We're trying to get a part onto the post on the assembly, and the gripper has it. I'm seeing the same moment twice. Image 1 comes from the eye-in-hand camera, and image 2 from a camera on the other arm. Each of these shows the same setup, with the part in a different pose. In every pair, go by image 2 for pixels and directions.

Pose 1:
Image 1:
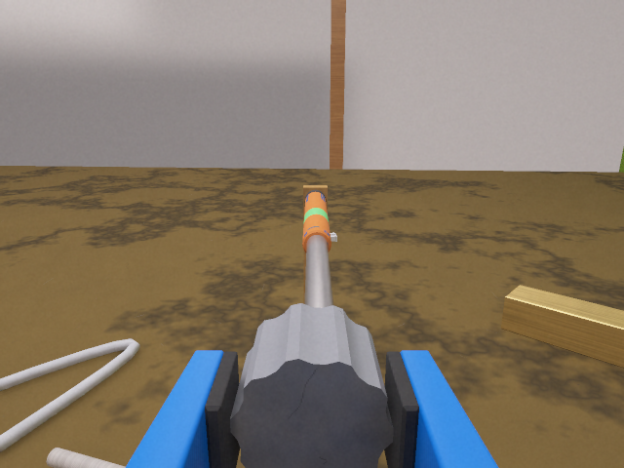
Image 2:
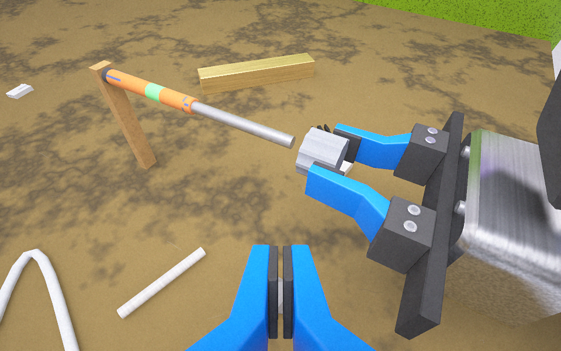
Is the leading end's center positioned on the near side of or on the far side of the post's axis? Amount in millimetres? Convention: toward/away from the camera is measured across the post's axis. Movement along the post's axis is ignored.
Near side, 1 mm
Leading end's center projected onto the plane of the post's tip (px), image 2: [291, 144]

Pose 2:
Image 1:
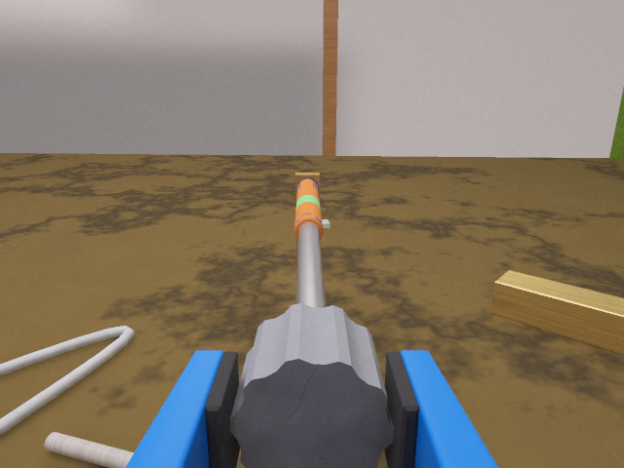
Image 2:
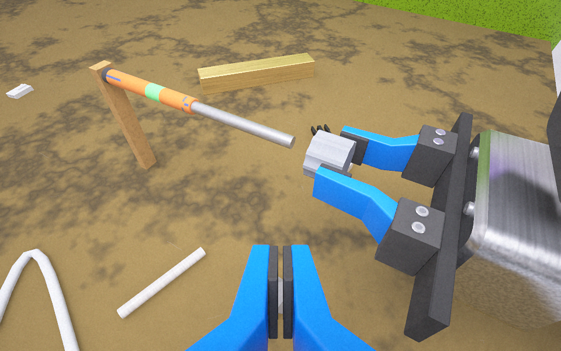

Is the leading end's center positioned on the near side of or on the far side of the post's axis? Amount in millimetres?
Far side, 1 mm
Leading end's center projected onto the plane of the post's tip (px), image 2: [292, 145]

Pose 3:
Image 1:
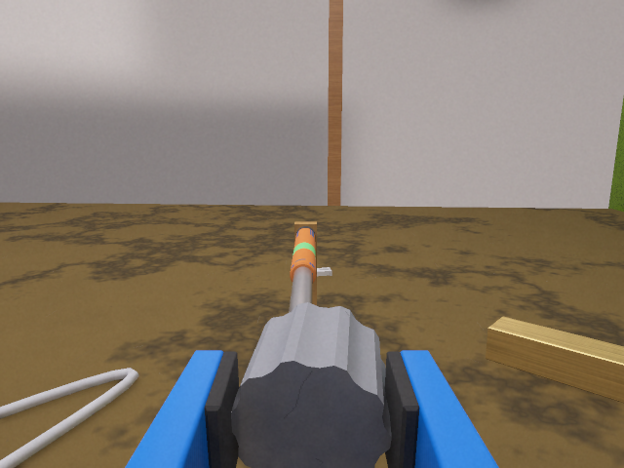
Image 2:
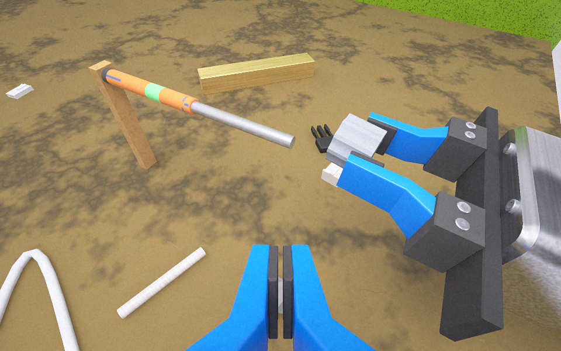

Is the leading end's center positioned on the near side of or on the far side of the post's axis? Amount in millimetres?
Near side, 3 mm
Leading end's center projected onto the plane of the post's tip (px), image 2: [297, 123]

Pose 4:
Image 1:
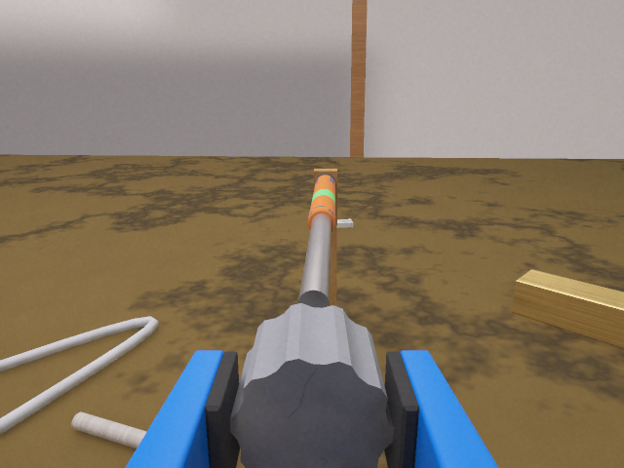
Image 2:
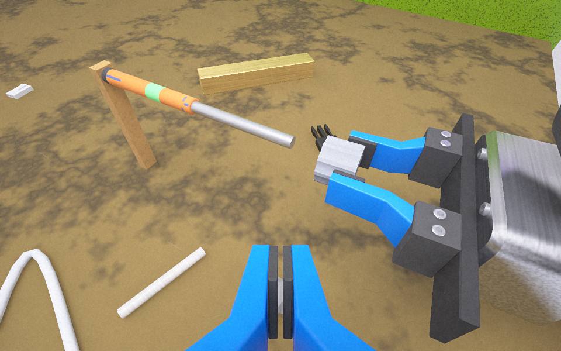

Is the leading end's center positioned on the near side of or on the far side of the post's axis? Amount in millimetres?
Far side, 3 mm
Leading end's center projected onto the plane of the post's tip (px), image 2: [292, 147]

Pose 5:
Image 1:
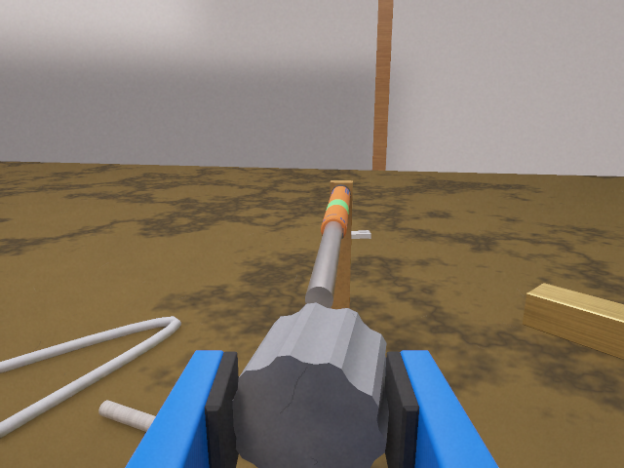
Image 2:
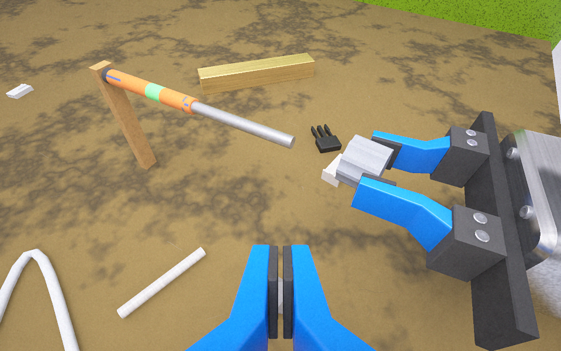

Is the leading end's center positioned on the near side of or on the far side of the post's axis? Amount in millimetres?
Far side, 3 mm
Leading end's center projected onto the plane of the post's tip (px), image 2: [295, 138]

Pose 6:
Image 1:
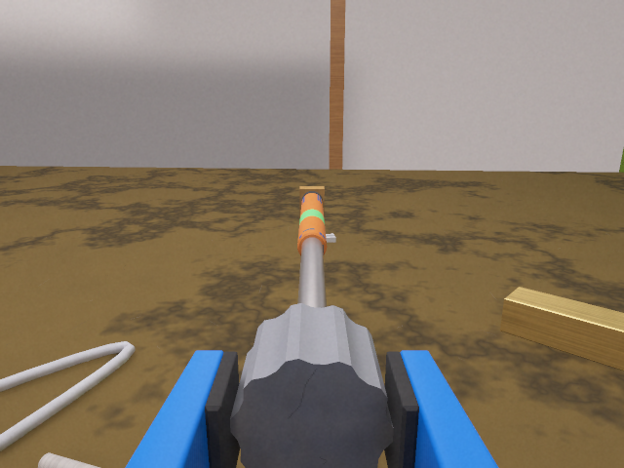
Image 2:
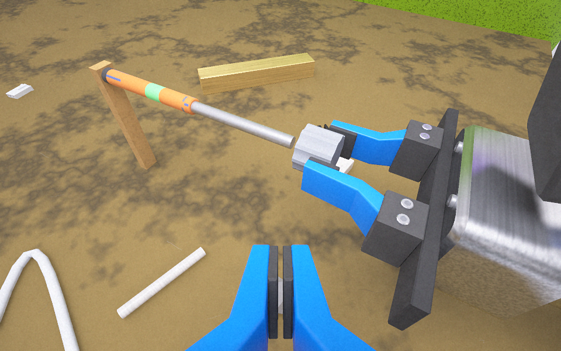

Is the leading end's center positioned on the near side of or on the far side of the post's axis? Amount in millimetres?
0 mm
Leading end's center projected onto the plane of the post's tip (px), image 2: [292, 142]
